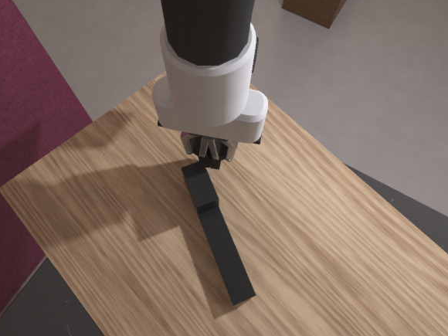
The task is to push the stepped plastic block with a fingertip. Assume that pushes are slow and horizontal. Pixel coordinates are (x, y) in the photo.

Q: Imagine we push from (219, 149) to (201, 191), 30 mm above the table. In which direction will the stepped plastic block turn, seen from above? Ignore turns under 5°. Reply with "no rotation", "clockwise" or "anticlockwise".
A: anticlockwise
